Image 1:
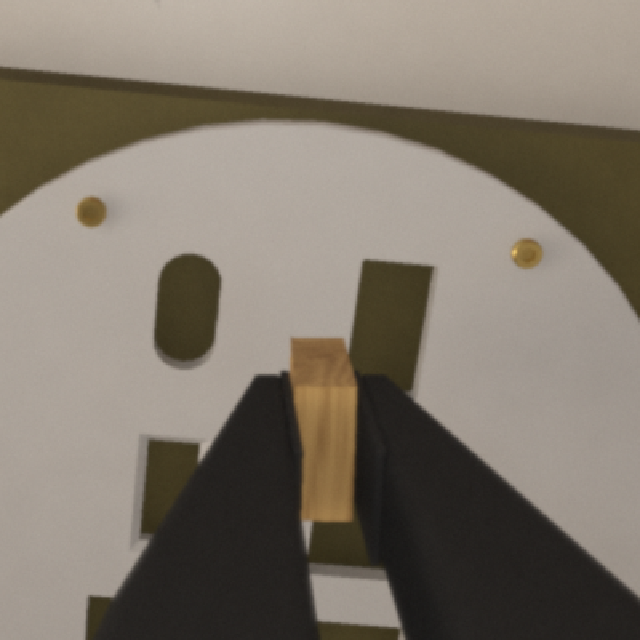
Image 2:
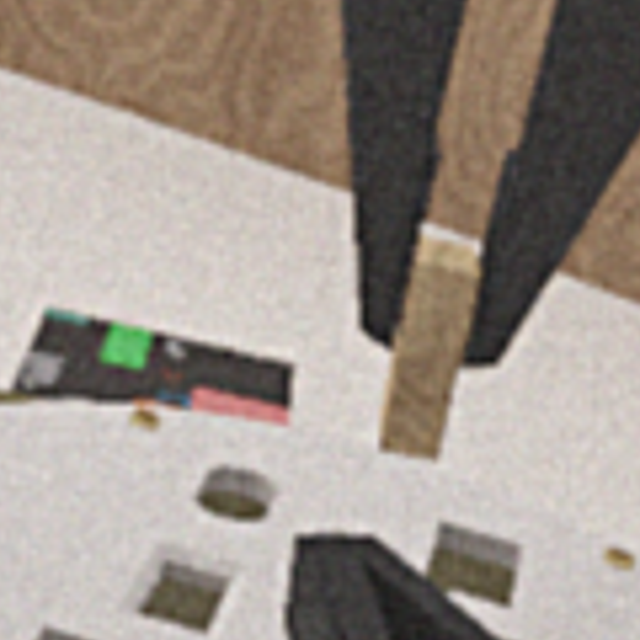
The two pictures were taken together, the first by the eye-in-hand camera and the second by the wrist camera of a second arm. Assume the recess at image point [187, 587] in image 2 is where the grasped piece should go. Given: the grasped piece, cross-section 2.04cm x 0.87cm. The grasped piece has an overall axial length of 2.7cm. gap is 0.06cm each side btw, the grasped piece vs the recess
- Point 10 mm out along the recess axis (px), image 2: [203, 520]
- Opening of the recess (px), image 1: [169, 496]

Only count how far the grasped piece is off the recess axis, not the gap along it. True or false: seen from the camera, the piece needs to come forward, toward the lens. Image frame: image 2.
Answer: True

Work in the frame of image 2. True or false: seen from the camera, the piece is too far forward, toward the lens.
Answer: False
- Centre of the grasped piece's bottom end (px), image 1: [315, 396]

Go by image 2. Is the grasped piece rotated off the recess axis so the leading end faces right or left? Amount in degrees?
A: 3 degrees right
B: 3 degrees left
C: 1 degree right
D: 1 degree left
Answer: A

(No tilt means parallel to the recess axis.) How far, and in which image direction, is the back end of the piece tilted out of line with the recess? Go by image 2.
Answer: 3° to the left
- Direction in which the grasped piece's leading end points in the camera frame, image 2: [-0.13, 0.92, 0.38]
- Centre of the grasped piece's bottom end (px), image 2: [407, 438]
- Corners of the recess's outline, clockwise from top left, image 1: [147, 442], [200, 447], [189, 548], [138, 544]

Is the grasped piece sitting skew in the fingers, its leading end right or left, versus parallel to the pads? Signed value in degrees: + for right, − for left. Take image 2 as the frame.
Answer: 3
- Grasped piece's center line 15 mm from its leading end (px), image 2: [429, 337]
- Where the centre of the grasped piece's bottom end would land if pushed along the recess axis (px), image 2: [376, 551]

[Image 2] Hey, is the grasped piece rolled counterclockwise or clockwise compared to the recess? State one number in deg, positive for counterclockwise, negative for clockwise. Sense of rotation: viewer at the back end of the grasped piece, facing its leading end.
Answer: 6
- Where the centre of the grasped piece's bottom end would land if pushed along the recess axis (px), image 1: [306, 357]
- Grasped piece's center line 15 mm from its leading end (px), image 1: [319, 426]
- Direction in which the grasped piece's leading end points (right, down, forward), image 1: [0.05, -0.24, 0.97]

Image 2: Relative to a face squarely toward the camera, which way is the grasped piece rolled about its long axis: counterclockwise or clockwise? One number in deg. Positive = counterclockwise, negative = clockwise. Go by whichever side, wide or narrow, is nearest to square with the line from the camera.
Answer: 3

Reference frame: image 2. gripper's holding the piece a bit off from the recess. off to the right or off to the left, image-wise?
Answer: to the right

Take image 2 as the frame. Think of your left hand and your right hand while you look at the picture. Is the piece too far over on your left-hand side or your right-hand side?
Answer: It's too far over on the right-hand side.
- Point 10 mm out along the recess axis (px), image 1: [167, 522]

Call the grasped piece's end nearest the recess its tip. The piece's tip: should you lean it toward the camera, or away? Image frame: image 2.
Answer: away

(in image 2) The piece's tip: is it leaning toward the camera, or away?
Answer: toward
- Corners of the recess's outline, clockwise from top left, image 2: [168, 547], [237, 568], [207, 629], [134, 607]

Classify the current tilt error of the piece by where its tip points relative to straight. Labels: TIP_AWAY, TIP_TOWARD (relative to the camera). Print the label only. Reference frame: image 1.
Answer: TIP_AWAY

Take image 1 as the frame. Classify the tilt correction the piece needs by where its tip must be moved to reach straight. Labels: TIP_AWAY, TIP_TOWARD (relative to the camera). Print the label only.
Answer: TIP_TOWARD
